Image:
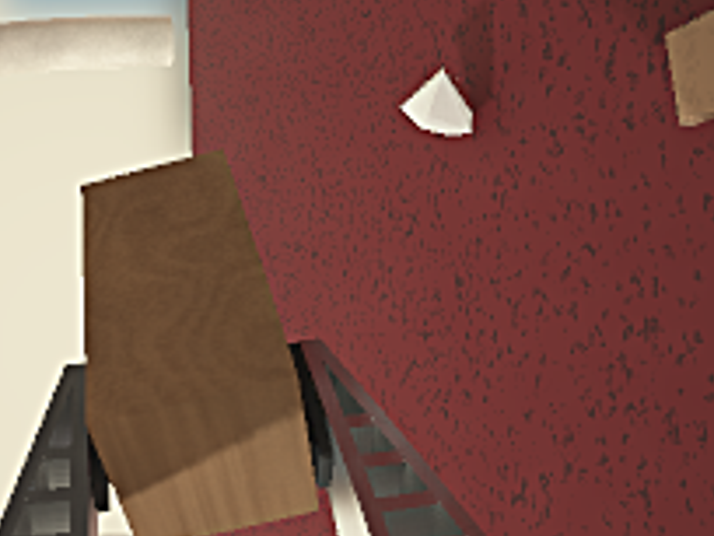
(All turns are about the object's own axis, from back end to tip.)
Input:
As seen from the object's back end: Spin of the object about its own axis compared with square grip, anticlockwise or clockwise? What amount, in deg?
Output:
10 degrees anticlockwise

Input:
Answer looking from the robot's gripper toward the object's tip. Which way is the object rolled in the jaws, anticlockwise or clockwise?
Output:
Anticlockwise
